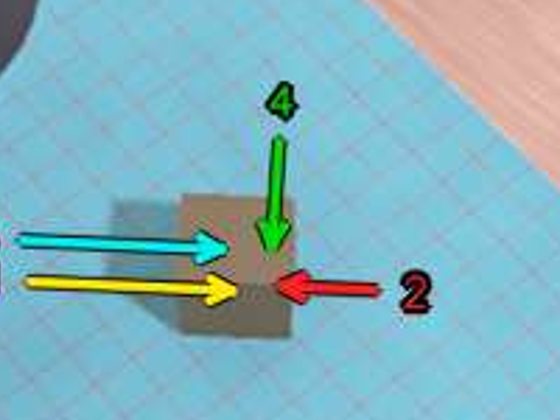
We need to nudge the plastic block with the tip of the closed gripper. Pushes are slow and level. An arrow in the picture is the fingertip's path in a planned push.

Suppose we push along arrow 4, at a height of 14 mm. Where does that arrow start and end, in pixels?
From [279, 141] to [272, 246]

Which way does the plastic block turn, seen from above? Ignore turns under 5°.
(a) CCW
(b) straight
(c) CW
c
